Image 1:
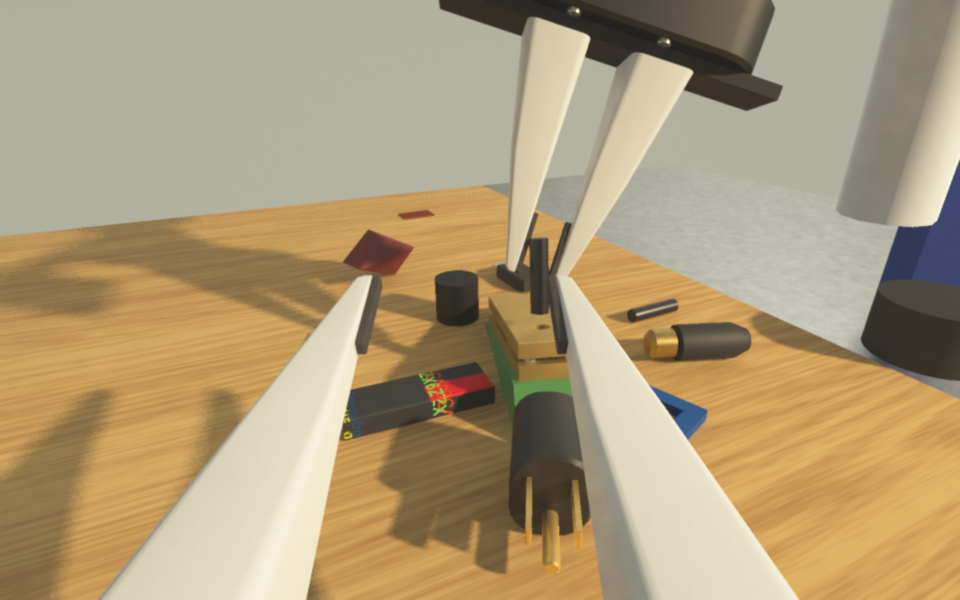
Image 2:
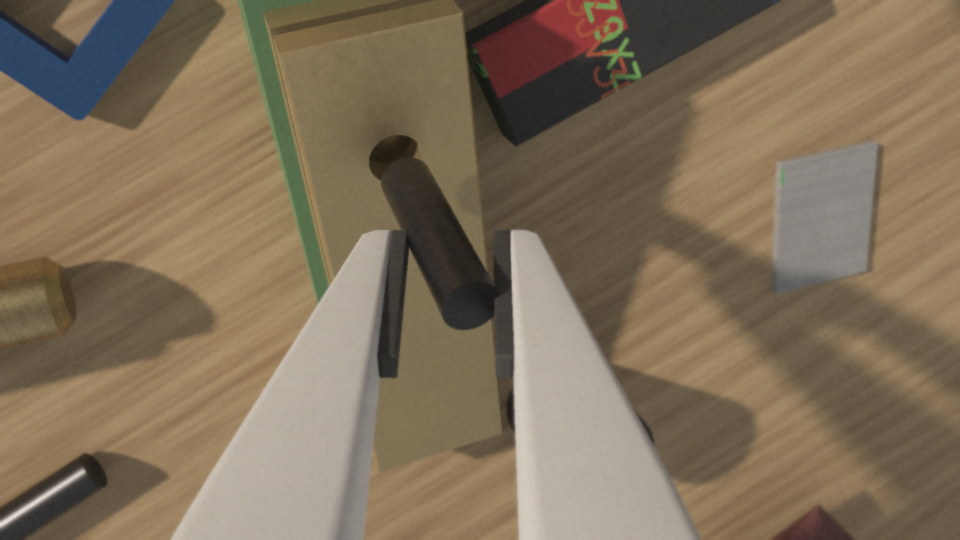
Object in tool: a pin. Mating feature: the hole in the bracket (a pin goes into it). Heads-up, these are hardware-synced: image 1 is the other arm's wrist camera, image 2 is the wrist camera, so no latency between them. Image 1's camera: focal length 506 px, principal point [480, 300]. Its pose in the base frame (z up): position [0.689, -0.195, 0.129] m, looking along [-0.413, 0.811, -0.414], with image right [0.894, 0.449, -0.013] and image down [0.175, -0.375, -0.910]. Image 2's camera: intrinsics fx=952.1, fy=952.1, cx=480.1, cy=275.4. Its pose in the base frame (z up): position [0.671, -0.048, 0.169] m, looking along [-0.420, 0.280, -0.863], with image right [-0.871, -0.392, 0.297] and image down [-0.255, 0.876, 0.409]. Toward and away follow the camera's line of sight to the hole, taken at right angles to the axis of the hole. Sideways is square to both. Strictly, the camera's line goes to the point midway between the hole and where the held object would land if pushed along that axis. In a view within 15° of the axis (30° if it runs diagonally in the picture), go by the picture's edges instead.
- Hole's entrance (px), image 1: [540, 326]
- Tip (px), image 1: [539, 312]
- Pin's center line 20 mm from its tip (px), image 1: [539, 264]
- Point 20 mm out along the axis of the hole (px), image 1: [539, 279]
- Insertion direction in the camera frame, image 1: [0.04, 0.98, 0.21]
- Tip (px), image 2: [406, 180]
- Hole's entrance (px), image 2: [395, 159]
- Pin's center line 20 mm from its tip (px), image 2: [445, 257]
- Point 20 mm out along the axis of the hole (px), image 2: [432, 231]
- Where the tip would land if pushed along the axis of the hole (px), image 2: [395, 160]
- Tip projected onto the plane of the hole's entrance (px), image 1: [540, 326]

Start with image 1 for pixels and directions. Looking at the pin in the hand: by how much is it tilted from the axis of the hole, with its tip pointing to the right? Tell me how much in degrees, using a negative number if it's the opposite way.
0
